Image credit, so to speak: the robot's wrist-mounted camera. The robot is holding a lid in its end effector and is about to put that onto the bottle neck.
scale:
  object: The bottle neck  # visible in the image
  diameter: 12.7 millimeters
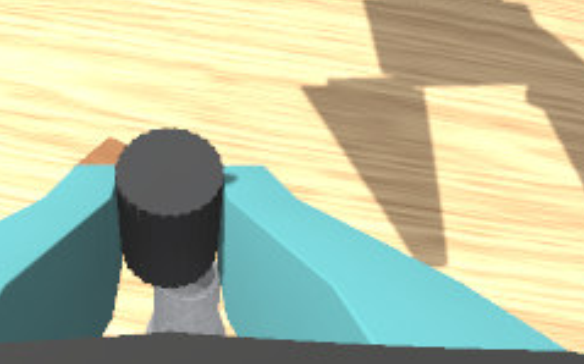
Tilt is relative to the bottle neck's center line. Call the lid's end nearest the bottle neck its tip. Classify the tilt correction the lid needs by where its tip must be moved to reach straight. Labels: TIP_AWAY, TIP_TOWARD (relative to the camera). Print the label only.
TIP_TOWARD
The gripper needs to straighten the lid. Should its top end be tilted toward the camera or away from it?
away
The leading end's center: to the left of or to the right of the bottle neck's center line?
Left
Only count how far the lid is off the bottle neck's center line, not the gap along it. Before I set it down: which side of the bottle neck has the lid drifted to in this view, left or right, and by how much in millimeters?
Left, 3.4 millimeters
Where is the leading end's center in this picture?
[169, 246]
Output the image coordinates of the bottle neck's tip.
[187, 273]
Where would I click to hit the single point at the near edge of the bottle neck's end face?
[187, 299]
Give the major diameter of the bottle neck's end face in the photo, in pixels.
67
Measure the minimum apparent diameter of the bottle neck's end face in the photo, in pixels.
51
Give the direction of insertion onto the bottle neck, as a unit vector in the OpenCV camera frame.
[0.00, 0.75, 0.66]
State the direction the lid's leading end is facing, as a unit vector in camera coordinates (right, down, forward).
[0.00, 0.61, 0.79]
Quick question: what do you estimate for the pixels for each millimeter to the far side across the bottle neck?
4.0
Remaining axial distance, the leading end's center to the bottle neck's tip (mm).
6.9 mm
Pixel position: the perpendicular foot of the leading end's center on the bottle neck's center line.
[187, 248]
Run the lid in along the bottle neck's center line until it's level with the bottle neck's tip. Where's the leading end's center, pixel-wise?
[169, 271]
